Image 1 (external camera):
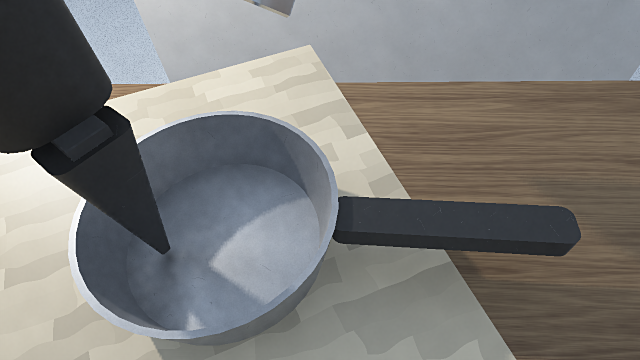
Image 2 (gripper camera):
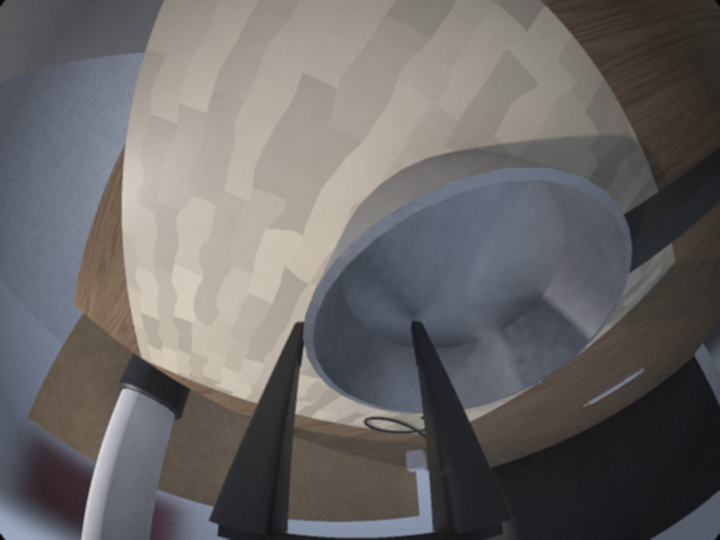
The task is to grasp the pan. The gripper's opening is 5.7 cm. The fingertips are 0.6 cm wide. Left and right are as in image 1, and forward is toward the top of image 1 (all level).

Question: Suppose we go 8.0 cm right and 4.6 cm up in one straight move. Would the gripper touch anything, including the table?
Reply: Yes
